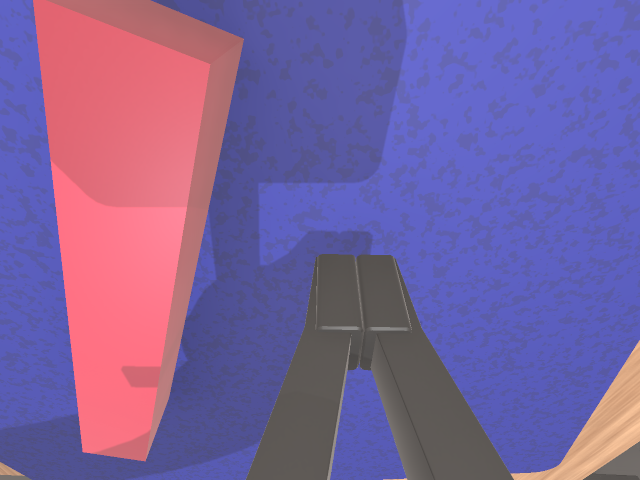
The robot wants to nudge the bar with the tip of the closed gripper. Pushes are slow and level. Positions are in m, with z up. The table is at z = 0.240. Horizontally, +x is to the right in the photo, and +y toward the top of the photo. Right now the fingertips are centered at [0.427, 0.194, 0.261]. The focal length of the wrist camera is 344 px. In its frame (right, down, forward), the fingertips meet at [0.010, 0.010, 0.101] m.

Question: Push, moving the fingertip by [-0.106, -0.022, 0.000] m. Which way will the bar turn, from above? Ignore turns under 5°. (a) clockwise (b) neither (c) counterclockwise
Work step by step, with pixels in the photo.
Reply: The push goes from [354, 275] to [36, 321].
In the photo, it goes mostly left.
The center of mass is at [138, 308]. Projected to the push's height, it's at [131, 321].
The push's line passes above the center of mass.
Pushing left, above the center of mass, turns it counterclockwise.
Answer: c

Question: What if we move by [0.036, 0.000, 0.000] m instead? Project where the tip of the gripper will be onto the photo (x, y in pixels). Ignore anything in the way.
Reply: [475, 276]

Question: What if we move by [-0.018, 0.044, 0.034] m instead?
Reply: [258, 213]

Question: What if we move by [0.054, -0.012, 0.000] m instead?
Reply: [525, 303]

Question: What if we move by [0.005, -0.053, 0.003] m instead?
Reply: [360, 381]
